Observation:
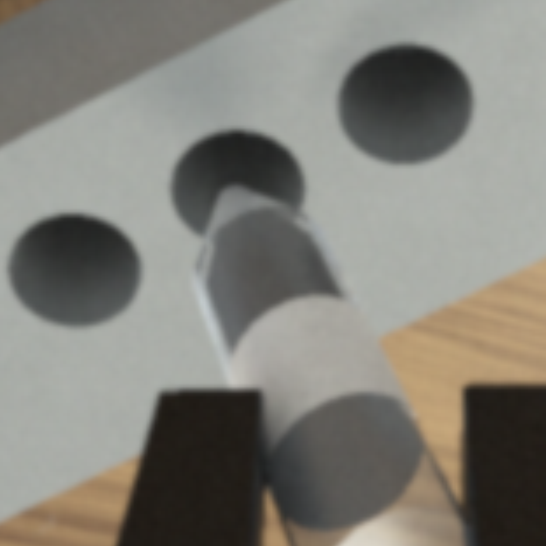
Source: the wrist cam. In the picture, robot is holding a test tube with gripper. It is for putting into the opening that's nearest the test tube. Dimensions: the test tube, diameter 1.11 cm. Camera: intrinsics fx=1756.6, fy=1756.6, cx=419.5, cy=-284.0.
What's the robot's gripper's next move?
Swing the test tube's back end 17° left and 2° away from the camera, pivoting on its tip. Shift the test tube 1.9 mm away from the camera. Then slide it straight in.
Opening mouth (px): (238, 189)
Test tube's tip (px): (233, 200)
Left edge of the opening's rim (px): (170, 182)
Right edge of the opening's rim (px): (305, 195)
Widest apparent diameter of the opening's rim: 135 px
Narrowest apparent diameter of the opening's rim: 116 px
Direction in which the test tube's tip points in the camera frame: [-0.33, -0.29, 0.90]
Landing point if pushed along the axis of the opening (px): (236, 170)
